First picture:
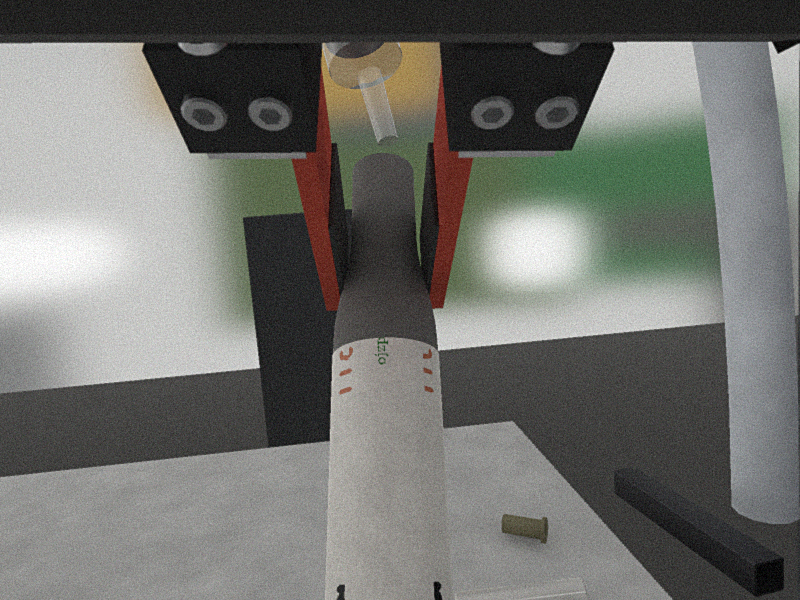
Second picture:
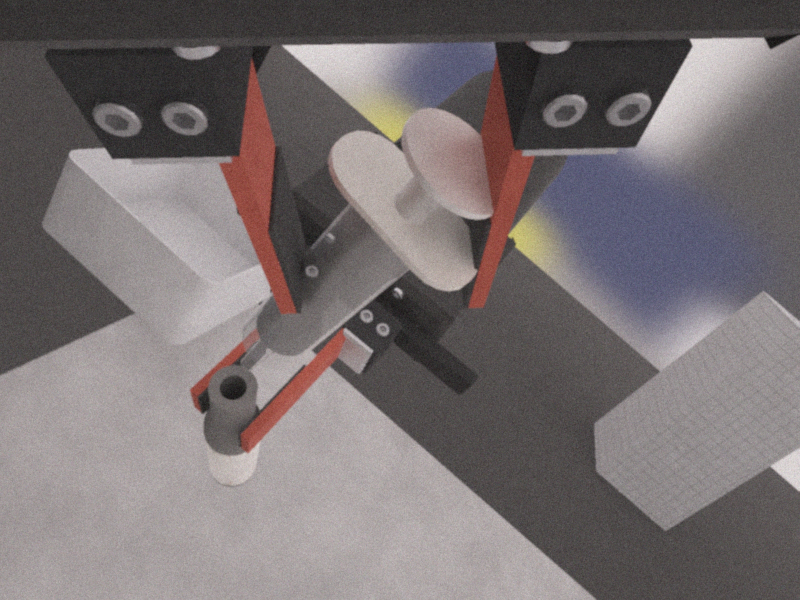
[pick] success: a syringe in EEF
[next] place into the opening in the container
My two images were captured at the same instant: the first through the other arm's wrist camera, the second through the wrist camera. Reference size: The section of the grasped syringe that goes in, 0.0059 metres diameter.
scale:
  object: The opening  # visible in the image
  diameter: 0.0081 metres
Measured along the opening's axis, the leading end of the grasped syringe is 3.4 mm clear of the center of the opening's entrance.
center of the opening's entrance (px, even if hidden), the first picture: (383, 173)
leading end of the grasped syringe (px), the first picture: (388, 141)
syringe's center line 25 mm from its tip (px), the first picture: (362, 52)
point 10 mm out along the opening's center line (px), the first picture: (382, 142)
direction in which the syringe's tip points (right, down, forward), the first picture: [0.26, 0.94, -0.23]
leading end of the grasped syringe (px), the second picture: (247, 364)
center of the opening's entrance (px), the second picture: (233, 387)
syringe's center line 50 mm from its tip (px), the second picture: (317, 296)
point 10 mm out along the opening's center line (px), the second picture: (233, 376)
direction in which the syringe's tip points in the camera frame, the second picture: [-0.55, 0.42, 0.72]
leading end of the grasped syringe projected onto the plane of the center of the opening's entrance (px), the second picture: (247, 368)
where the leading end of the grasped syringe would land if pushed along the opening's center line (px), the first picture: (388, 152)
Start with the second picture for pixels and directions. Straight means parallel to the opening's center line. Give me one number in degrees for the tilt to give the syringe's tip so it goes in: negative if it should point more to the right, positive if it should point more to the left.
-18°
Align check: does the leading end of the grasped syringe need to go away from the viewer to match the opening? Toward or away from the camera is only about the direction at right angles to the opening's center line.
no
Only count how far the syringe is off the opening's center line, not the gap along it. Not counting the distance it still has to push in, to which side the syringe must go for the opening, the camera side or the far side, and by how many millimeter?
To the camera side, 6 mm.
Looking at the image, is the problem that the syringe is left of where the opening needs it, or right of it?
It's right of it.
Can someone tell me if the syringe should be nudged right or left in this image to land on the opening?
It should be nudged left.
